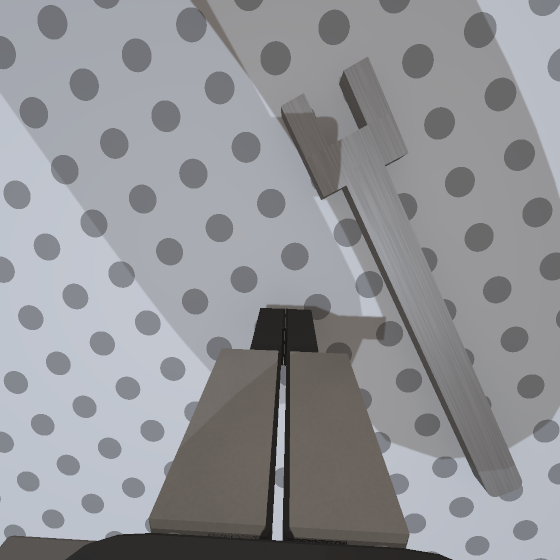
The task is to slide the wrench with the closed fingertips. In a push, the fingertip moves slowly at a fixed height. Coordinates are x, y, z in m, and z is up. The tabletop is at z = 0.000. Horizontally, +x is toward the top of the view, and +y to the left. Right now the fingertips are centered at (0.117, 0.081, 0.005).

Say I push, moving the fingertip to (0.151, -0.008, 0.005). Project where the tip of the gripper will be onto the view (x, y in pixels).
(456, 265)

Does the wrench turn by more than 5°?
Yes.
